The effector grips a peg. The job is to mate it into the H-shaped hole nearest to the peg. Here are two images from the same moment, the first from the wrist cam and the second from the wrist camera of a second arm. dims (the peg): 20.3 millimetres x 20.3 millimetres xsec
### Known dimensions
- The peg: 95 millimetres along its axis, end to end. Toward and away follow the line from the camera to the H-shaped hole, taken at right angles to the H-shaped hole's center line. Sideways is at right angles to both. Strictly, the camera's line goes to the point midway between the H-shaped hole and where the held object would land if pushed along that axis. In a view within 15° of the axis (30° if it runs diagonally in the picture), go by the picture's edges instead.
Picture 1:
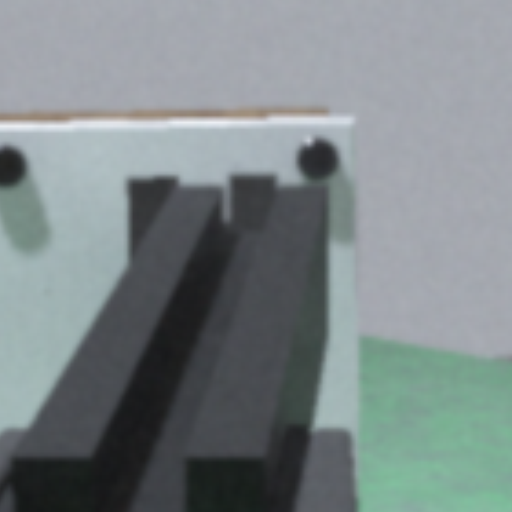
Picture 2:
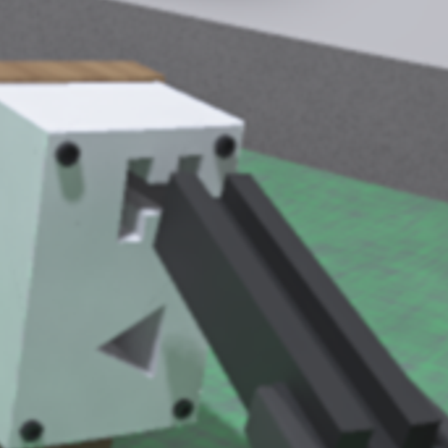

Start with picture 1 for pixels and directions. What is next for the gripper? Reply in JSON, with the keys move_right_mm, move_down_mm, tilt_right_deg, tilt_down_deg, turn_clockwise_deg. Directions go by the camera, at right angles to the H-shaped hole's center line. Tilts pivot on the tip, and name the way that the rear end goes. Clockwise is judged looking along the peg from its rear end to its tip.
{"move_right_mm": -6.0, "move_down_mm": -0.4, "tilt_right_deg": 11, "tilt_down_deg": -11, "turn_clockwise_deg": 0}
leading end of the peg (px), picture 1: (253, 258)
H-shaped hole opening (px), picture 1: (204, 250)
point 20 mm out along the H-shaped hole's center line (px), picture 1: (214, 262)
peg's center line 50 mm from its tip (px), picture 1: (208, 385)
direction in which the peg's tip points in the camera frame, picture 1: [0.00, -0.17, 0.99]
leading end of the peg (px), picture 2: (201, 210)
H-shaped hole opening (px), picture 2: (160, 198)
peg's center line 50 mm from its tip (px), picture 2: (281, 330)
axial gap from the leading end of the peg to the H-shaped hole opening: 8.9 mm
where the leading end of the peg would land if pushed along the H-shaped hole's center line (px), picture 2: (181, 198)
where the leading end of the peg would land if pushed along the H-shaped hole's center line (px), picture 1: (247, 253)

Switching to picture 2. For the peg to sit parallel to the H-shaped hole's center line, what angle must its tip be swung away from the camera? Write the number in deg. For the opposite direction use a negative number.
-4

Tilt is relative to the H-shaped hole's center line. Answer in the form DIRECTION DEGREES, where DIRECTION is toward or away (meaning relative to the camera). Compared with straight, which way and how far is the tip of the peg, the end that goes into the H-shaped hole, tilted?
away 4
